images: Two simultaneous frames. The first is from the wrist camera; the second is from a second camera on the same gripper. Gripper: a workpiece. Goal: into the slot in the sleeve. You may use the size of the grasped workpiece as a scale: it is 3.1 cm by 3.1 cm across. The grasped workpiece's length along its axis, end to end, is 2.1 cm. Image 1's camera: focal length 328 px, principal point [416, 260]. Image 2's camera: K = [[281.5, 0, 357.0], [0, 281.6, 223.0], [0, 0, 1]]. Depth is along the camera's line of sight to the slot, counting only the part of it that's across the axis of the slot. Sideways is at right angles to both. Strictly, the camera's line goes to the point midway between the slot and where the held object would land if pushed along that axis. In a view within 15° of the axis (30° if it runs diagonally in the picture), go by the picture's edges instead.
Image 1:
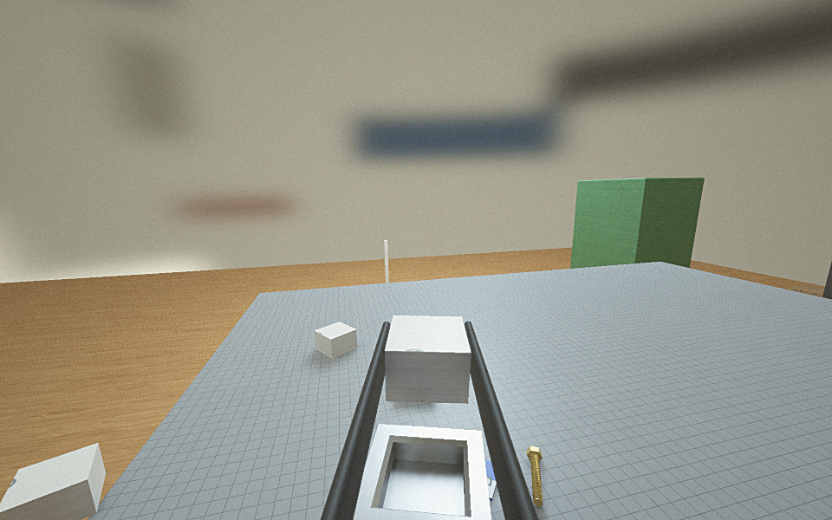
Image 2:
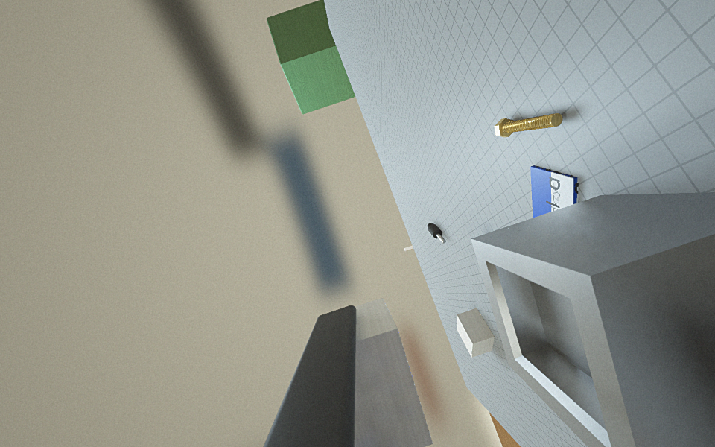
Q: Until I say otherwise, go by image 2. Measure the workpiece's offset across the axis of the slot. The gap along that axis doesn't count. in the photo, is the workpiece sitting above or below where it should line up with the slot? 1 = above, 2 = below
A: 1

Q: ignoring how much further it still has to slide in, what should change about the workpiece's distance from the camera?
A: make it closer

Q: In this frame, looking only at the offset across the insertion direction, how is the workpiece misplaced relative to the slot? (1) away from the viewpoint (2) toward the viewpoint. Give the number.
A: 1

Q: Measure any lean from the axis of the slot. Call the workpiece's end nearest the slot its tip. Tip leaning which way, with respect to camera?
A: Away from the camera.

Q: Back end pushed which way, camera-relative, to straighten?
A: Away from the camera.

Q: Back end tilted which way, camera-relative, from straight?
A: Toward the camera.
